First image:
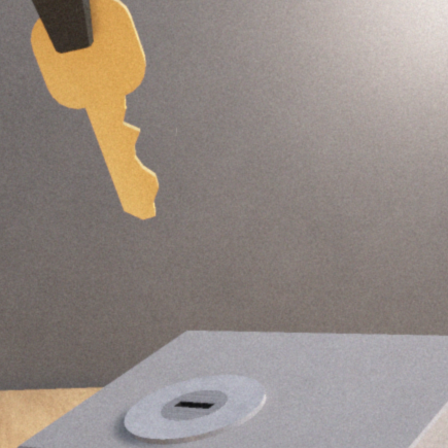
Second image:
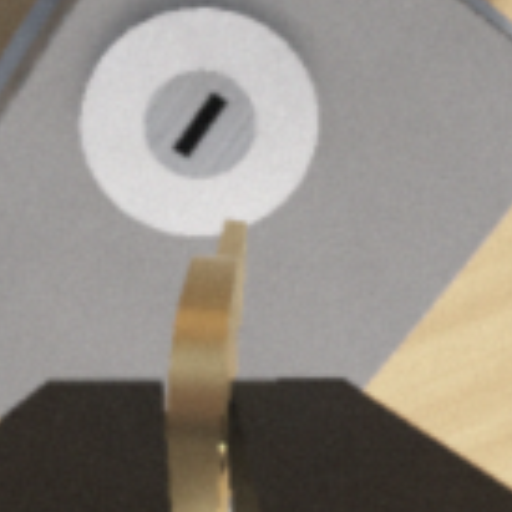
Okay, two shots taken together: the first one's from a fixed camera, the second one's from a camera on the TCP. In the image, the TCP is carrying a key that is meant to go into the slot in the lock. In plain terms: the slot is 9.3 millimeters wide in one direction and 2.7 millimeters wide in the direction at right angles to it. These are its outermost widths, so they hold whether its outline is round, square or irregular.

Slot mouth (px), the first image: (194, 405)
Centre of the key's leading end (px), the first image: (149, 216)
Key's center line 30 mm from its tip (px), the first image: (98, 78)
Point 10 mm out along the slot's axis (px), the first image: (184, 361)
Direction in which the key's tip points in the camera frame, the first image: [0.31, 0.88, 0.36]
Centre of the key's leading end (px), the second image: (235, 255)
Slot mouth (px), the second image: (200, 125)
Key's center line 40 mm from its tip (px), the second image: (198, 462)
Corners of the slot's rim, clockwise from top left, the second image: (212, 90), (229, 101), (188, 159), (171, 148)
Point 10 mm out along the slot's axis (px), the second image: (204, 149)
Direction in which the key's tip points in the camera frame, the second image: [0.14, -0.29, 0.95]
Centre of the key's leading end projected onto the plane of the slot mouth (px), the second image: (207, 124)
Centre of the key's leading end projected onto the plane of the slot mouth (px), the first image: (193, 403)
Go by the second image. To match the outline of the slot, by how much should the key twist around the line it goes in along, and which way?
Clockwise, 33.4°.
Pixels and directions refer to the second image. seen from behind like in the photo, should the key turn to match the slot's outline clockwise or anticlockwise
clockwise
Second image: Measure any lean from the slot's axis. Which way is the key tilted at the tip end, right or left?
Right
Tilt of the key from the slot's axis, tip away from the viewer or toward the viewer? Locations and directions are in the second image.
Away
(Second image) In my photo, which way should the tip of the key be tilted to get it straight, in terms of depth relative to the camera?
Toward the camera
